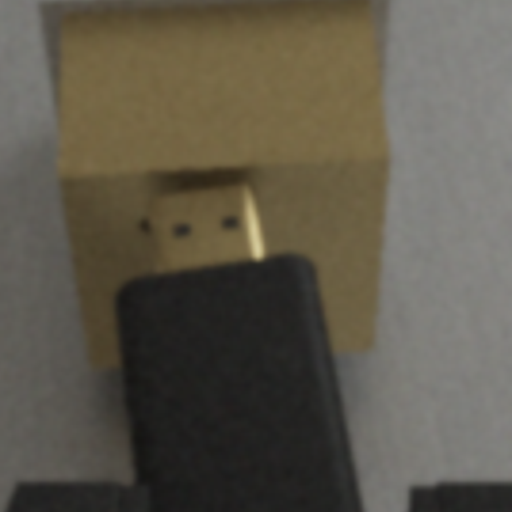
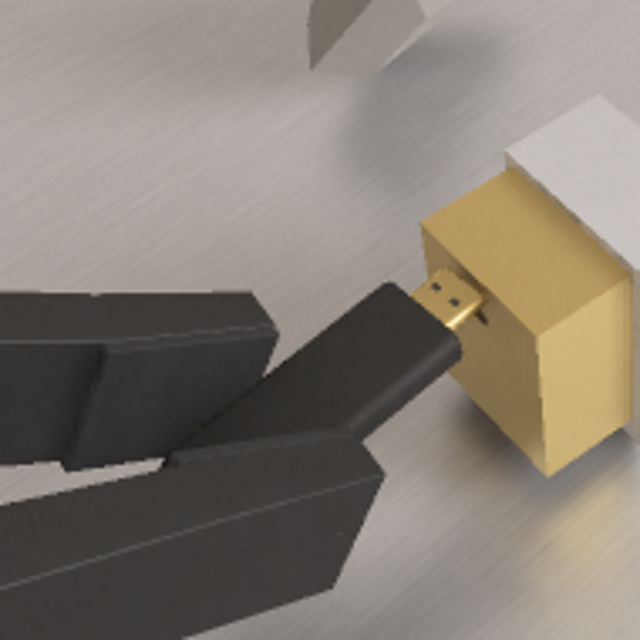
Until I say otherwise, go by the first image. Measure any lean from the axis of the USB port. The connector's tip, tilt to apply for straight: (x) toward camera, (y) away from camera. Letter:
y
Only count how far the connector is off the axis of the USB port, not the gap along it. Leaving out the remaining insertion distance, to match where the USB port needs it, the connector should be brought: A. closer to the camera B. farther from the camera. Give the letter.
B
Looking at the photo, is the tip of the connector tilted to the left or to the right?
To the left.
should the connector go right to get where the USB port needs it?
no
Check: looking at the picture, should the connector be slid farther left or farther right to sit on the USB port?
Farther left
